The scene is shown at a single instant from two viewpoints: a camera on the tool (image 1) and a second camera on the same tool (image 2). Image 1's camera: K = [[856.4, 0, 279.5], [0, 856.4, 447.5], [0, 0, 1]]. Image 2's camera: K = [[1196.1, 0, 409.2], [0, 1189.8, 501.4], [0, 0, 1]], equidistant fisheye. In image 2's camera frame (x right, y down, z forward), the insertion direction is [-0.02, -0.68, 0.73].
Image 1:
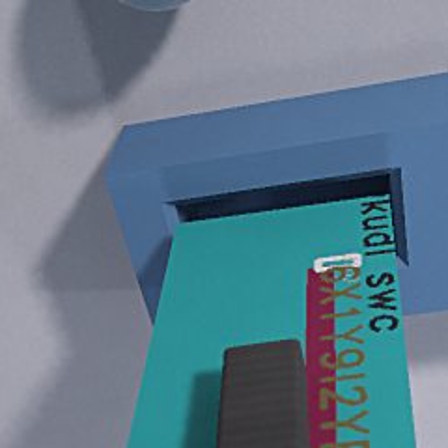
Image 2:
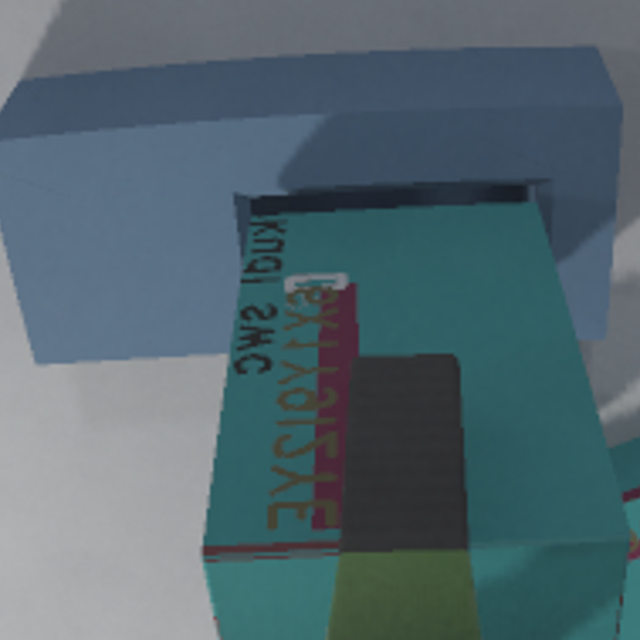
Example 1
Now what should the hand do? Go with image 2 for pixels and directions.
Swing the gripped block's rear end 2° further from the camera, pivoting on its tip. Then guide it straight in.
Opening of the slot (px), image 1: [288, 236]
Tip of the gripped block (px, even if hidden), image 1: [288, 245]
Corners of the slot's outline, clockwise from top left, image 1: [174, 210], [390, 178], [397, 260], [195, 288]
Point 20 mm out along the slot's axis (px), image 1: [286, 292]
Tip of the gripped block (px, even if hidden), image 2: [396, 256]
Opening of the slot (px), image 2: [396, 248]
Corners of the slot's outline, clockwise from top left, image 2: [248, 203], [539, 191], [536, 293], [260, 304]
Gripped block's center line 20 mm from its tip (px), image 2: [401, 330]
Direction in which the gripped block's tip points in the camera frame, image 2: [-0.04, -0.65, 0.76]
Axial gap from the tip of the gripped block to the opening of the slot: 3.0 mm
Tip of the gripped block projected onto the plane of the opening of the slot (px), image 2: [395, 246]
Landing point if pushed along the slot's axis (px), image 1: [288, 237]

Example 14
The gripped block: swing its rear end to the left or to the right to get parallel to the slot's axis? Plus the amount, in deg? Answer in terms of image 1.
Right, 1°

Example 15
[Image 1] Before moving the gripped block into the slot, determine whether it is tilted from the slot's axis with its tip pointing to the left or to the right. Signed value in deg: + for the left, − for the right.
-1
